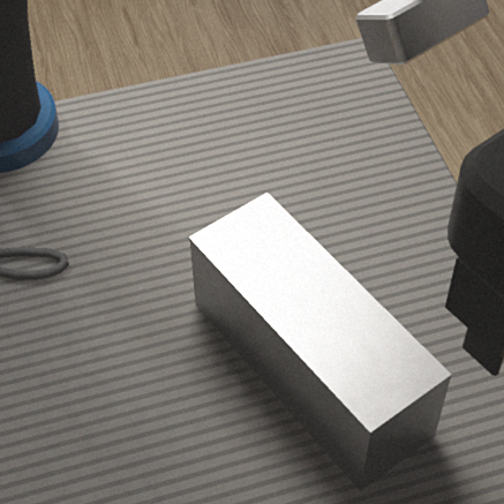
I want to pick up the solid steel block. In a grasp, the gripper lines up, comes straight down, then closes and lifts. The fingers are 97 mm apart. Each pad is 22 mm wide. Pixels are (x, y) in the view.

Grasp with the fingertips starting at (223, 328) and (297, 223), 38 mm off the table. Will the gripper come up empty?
Yes
